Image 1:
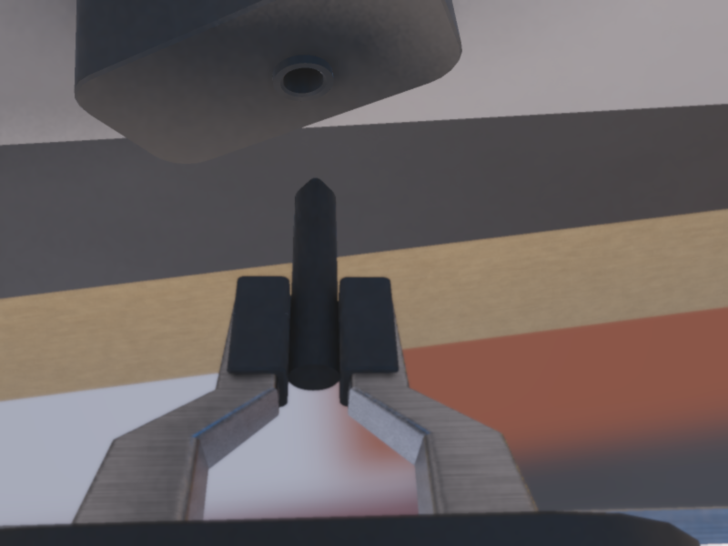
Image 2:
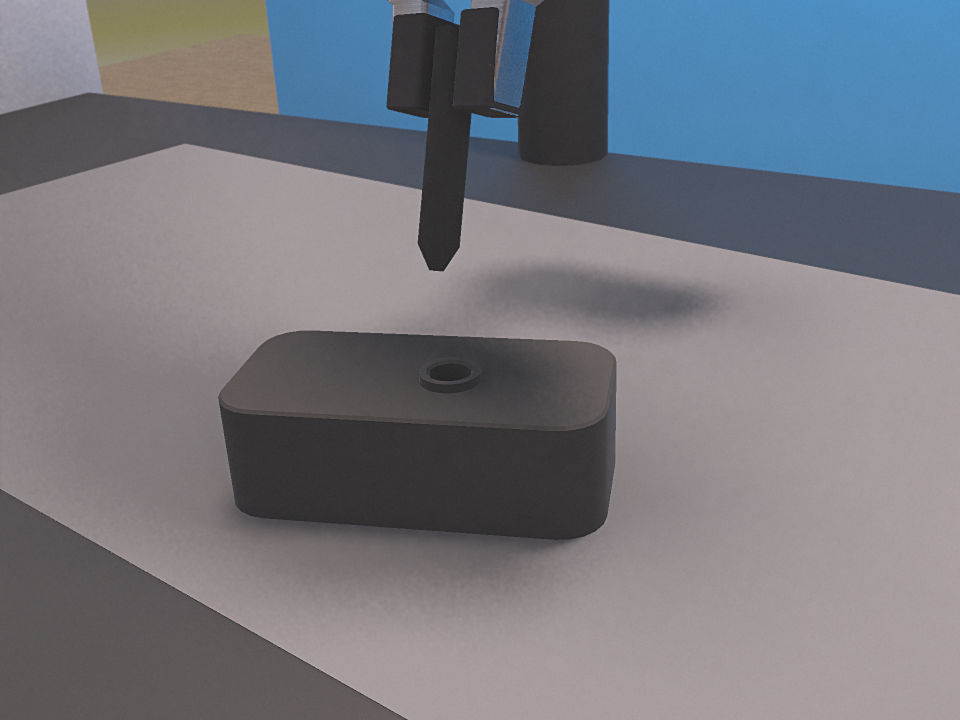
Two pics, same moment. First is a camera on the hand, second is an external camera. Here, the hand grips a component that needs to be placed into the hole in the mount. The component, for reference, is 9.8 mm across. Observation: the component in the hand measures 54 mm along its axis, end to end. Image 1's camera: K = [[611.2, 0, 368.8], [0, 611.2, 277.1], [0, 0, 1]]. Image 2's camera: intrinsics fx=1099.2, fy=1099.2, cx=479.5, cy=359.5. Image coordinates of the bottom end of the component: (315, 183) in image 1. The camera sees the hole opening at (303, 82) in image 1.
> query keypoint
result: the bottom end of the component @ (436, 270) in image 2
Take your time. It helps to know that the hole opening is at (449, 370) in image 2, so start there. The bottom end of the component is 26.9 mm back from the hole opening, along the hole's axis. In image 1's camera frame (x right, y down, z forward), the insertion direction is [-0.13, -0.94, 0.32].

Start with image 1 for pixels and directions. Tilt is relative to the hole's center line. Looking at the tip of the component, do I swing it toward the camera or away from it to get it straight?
Toward
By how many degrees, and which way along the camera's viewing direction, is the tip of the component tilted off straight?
20.9° away from the camera
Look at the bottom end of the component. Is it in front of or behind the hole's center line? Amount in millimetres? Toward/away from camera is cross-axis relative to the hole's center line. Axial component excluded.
3.0 mm behind
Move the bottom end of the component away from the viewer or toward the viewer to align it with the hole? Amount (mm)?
3.0 mm toward
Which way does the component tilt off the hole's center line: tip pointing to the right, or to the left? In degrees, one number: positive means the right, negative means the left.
4.8
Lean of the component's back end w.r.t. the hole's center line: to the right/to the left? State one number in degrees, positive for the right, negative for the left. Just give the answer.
-4.8
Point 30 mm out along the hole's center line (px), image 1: (315, 188)
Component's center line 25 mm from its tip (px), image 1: (314, 259)
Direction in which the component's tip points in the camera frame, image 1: [-0.05, -0.77, 0.64]
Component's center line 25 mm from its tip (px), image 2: (445, 161)
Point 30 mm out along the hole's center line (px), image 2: (443, 254)
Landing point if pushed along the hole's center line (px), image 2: (442, 375)
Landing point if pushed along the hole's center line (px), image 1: (304, 90)
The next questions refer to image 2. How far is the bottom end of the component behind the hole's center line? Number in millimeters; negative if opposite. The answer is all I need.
-2.5
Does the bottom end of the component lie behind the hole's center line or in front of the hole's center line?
In front
